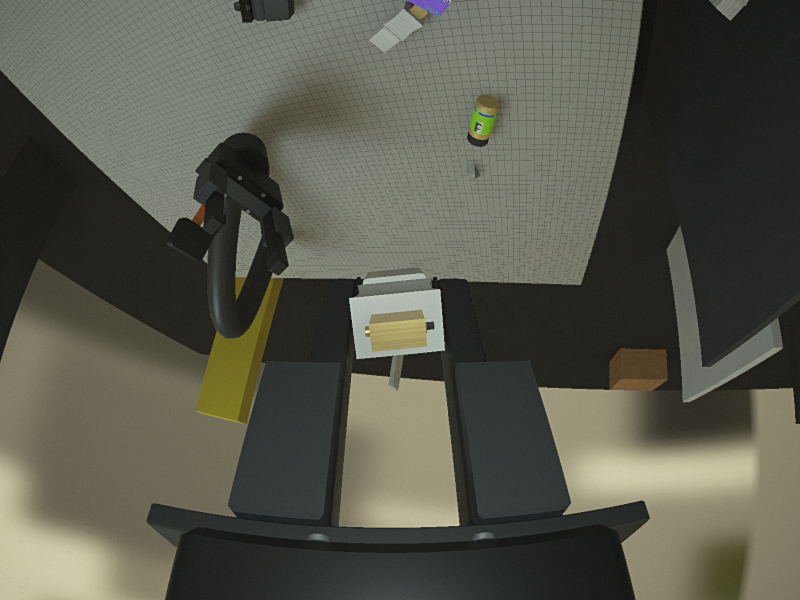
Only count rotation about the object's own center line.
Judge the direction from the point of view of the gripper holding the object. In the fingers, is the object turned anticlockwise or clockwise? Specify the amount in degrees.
Anticlockwise, 6°
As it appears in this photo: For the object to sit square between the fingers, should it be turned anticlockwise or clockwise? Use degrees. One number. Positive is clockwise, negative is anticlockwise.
6
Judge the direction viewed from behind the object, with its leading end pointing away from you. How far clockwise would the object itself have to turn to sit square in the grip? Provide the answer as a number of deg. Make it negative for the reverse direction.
6
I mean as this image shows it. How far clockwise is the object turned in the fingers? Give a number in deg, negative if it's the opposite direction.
-6
